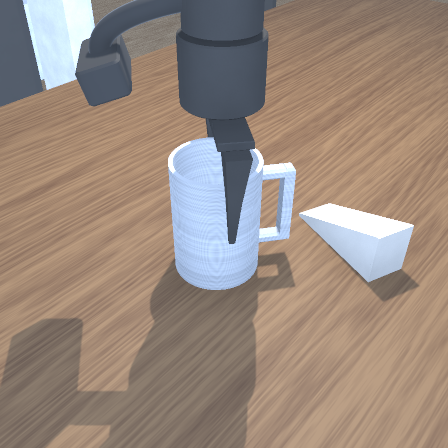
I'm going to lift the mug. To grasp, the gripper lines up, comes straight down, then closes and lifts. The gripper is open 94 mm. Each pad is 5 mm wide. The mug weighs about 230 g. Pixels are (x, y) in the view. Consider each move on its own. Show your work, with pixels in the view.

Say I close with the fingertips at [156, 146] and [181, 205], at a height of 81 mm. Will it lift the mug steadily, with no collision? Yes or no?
Way in: a finger hits the mug at [183, 181].
Answer: No

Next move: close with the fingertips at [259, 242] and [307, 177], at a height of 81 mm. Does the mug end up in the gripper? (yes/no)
Way in: clear.
Between the pads: nothing. They close 5 mm to the side of it.
Answer: no

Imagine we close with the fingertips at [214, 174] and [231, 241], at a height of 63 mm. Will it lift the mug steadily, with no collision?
Way in: clear.
The fingers overlap it by 41 mm from their tips.
Width at the pads: 72 mm
Once gripped, the pads press on it head-on.
Weight: about 230 g
Center of mass: [223, 219], 2 mm horizontally from the middle of where it's gripped
The pads can hold that.
Answer: Yes.

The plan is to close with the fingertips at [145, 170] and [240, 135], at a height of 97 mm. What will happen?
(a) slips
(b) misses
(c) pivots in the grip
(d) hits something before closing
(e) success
Way in: clear.
The fingers overlap it by 8 mm from their tips.
They meet a corner or a slope.
That's too steep for friction to hold.
Answer: a

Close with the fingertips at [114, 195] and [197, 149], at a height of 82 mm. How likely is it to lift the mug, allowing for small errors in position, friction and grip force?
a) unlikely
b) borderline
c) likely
Way in: clear.
Between the pads: nothing. They close 9 mm to the side of it.
Answer: a
